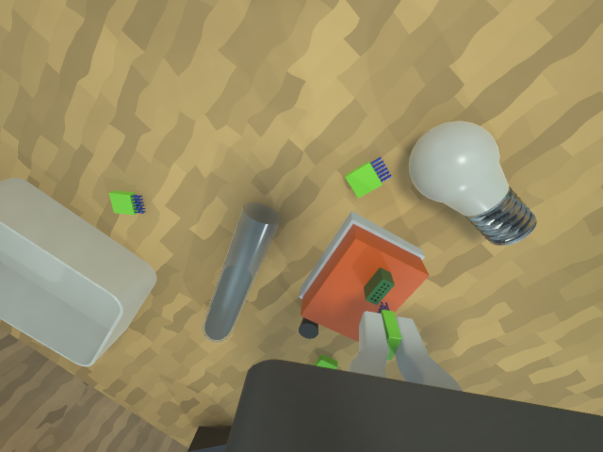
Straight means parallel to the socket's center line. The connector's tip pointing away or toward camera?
toward

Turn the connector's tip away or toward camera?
away

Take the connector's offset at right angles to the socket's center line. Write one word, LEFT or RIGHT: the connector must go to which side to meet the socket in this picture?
RIGHT

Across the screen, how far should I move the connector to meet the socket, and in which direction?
1.7 mm to the right

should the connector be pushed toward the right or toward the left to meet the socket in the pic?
toward the right

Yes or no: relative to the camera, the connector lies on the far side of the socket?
Yes

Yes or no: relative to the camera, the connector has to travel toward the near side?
Yes

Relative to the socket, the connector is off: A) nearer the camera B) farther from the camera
B

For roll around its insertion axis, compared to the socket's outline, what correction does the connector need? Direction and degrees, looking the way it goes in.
Clockwise 19.0°

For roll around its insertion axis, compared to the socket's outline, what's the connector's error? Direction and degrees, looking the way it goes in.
Counterclockwise 19.0°

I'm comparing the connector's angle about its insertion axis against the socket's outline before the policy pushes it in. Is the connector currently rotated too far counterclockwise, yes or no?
Yes.
